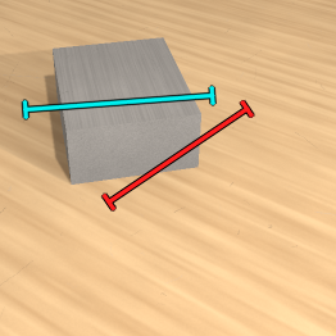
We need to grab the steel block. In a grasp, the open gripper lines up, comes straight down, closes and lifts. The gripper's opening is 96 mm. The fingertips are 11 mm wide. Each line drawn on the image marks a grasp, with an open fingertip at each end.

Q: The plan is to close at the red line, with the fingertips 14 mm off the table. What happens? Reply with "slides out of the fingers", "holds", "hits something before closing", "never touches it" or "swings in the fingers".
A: slides out of the fingers
